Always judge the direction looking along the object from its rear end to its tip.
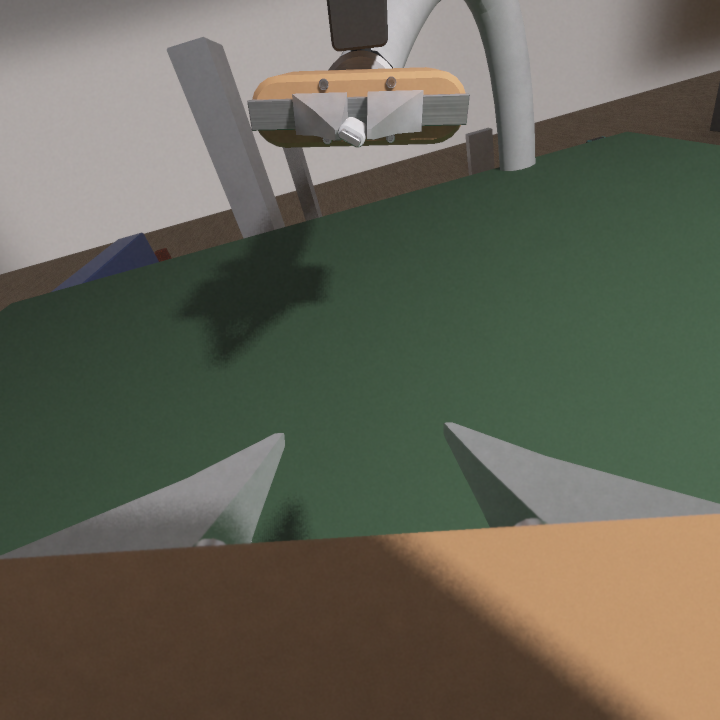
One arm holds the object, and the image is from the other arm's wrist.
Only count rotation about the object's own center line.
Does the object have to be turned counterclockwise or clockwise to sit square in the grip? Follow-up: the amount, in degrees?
clockwise, 28°
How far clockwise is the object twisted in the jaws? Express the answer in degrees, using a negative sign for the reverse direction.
-28
